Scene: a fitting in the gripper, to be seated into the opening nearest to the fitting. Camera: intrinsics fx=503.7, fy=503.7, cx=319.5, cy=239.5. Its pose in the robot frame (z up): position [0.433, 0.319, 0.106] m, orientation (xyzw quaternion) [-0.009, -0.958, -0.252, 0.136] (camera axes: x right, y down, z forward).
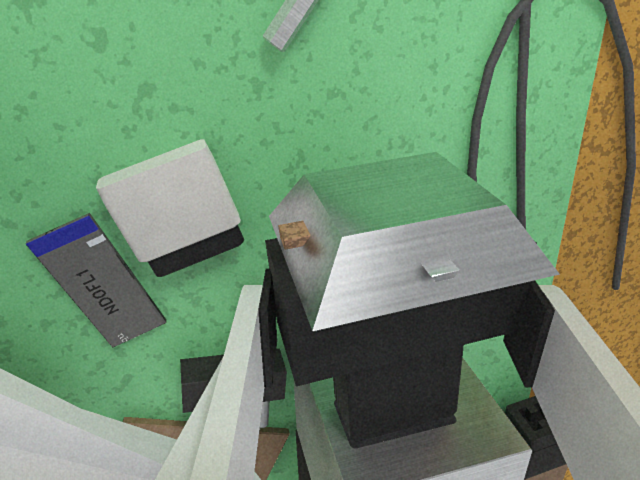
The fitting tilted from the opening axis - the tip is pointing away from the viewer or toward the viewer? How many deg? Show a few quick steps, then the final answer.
Tip at [394, 405]
50 mm back along its center line: [395, 263]
If it were straight, that would be at [405, 260]
The difference has a component of 2.7 px toward the viewer
At about 2.24 px/mm, that's 2.7 / 2.24 = 1.2 mm
Its back end leans asin(1.2 / 50) = 1° that way, so its tip points away from the viewer
Answer: away, 1°
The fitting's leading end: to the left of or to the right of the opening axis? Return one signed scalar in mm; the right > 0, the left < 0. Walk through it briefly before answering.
Tip at [394, 405], opening at [393, 410]
Gap along the axis ≈ 2.1 mm
Pushed straight in, it lands at [393, 410]
Its miss has a component of 0.2 px to the left
Scale that way ≈ 3.47 px/mm
Offset = 0.2 / 3.47 = 0.1 mm
Answer: -0.1
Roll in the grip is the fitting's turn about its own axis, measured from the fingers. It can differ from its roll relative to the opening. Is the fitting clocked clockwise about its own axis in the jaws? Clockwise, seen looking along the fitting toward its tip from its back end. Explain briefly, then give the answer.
Across its tip, its midline runs from [344, 419] to [441, 393]
Square in the fingers, that would run from [342, 408] to [446, 403]
So it's rolled about 15° anticlockwise
Answer: no
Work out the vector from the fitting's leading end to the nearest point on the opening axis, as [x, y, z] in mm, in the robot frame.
[-0.1, 0.0, 0.0]
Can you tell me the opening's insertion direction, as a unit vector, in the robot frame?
[-0.07, 1.00, 0.00]
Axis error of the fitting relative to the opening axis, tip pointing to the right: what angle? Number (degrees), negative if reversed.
3
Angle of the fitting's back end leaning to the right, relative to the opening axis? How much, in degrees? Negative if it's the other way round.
-3
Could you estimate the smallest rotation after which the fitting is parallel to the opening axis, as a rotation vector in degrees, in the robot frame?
[0, 0, -3]
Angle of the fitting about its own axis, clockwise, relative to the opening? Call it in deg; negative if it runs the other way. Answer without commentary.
1
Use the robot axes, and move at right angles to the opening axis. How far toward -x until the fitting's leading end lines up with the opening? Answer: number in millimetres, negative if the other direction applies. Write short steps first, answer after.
Move to the right ≈ 0.1 mm, along [-0.90, -0.07, 0.44]
Move away from the viewer ≈ 0.0 mm, along [-0.44, -0.03, -0.90]
x: 0.1 × -0.9 + 0.0 × -0.44 = -0.1 mm
Answer: 0.1
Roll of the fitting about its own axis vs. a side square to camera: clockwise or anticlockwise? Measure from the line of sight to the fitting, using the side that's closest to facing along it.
anticlockwise
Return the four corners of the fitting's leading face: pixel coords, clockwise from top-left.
[336, 397], [429, 373], [455, 415], [353, 443]
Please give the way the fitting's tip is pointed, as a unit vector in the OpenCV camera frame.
[0.07, 0.85, 0.52]
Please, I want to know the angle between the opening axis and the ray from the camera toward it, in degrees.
41°
